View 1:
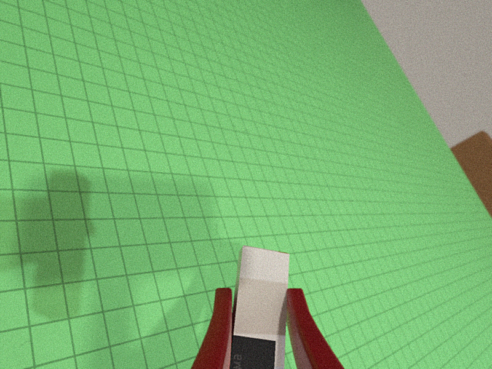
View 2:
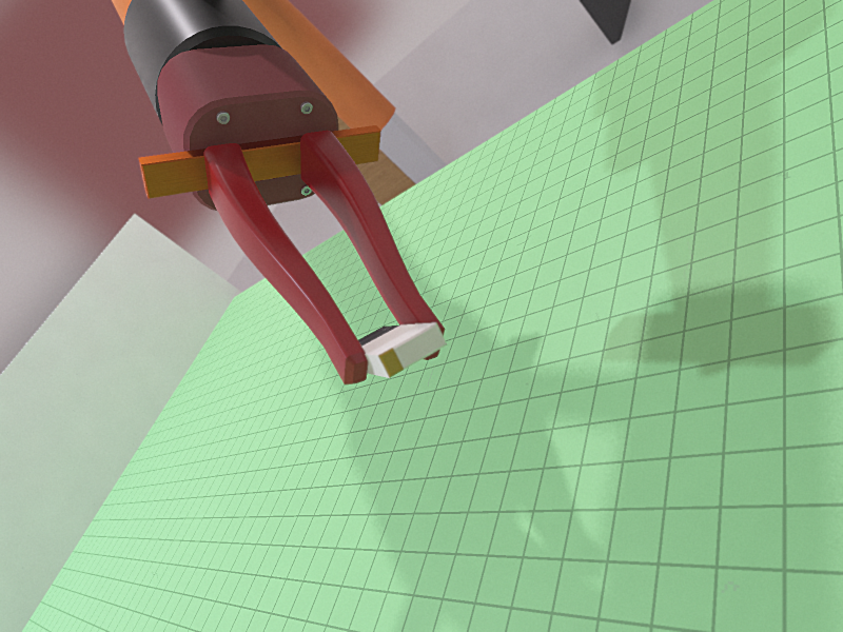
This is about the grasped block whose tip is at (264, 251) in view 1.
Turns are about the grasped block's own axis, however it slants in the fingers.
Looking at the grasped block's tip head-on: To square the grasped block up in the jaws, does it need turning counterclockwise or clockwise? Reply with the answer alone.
clockwise

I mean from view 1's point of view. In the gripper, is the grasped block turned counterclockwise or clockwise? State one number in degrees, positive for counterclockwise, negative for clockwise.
-12
